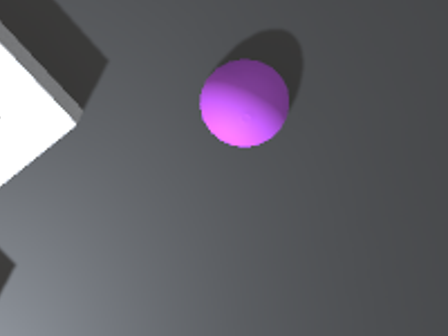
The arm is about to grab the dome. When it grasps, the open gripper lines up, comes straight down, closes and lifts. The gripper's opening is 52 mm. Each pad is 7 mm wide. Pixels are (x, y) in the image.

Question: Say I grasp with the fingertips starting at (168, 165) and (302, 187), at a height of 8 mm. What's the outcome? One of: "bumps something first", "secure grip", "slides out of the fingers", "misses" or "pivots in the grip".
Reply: misses
